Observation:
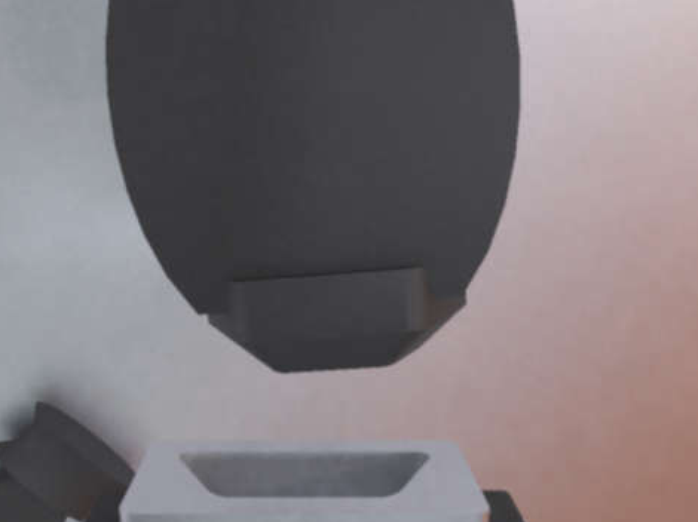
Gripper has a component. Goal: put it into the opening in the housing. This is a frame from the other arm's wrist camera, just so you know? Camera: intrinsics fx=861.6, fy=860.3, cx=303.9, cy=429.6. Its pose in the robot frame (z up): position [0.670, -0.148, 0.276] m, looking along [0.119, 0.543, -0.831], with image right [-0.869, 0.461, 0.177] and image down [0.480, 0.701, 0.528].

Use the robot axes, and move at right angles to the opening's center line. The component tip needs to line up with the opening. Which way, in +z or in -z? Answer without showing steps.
-z
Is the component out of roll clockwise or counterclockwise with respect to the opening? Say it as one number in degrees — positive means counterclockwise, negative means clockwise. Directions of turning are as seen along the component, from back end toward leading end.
-5
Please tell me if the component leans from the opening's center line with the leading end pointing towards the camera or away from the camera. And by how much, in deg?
0°
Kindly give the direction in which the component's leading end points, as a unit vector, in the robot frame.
[0.41, 0.87, 0.25]
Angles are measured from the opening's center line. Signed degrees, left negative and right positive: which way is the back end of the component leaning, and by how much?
-5°
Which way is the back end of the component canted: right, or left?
It's canted left.
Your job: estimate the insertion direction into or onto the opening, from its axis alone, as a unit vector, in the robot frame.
[0.49, 0.84, 0.23]
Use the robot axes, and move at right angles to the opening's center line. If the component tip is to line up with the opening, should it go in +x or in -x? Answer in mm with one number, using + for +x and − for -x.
2.6
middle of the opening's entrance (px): (304, 473)
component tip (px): (335, 360)
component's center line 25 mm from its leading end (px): (313, 79)
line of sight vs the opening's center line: 69°
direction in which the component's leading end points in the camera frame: [0.09, 0.94, 0.32]
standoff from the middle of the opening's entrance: 11.6 mm
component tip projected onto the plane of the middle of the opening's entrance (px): (334, 473)
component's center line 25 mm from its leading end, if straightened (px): (339, 77)
